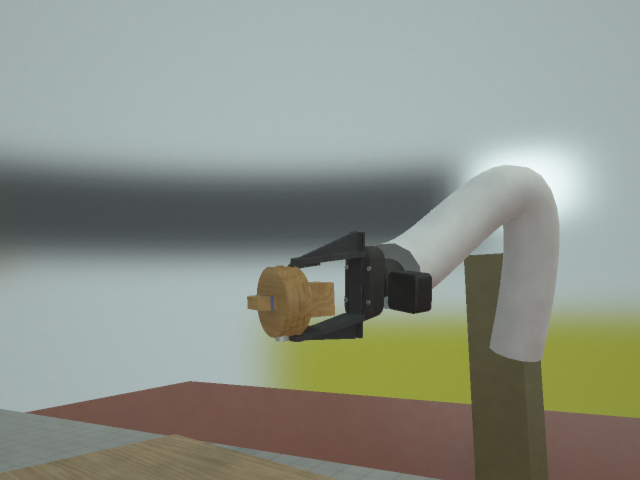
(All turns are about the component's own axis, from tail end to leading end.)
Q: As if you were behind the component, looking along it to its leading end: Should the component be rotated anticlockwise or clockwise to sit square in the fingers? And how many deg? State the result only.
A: 6 degrees anticlockwise
